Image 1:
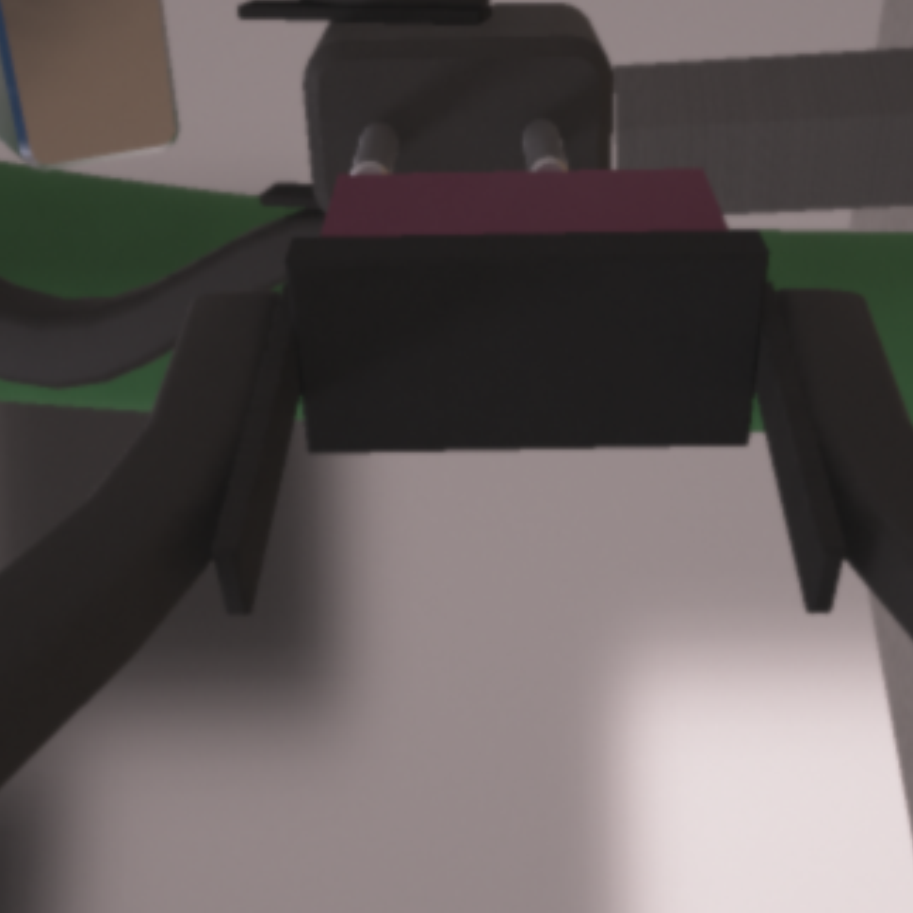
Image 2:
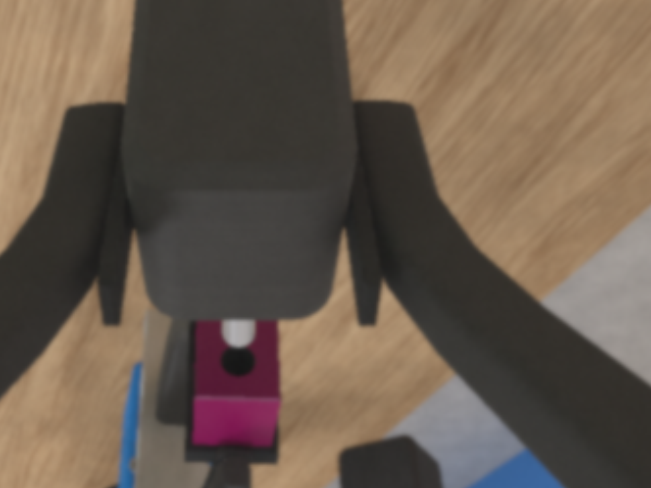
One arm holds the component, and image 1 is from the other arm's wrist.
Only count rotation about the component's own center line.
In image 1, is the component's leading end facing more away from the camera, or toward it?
toward
